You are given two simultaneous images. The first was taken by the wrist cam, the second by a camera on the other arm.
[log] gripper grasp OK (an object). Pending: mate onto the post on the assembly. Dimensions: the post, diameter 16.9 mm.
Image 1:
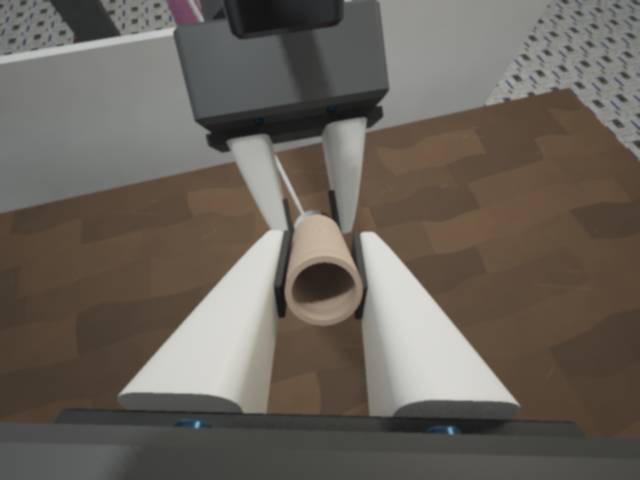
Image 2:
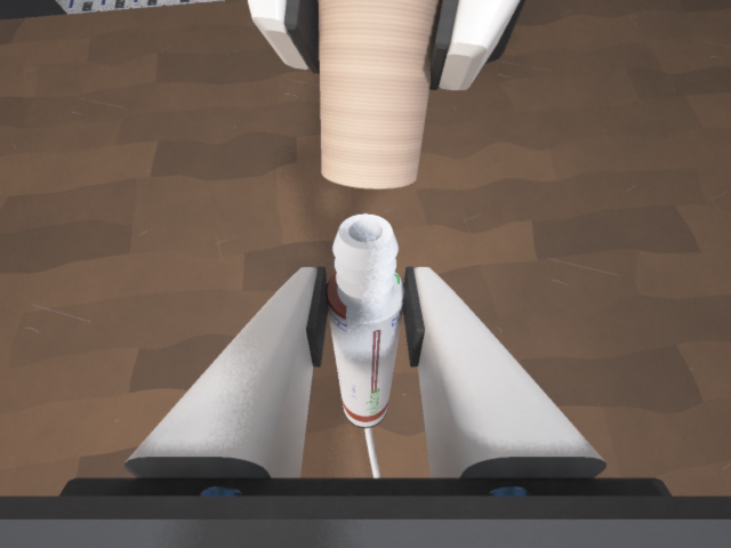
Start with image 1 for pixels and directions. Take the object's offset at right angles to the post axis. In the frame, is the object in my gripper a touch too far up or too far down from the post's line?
down
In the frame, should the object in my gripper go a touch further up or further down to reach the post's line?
up
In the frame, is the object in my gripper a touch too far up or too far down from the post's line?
down
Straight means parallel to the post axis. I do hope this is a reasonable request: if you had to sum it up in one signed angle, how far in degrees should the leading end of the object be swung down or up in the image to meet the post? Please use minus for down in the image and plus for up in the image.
-16.3°
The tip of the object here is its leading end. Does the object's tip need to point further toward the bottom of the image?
Yes
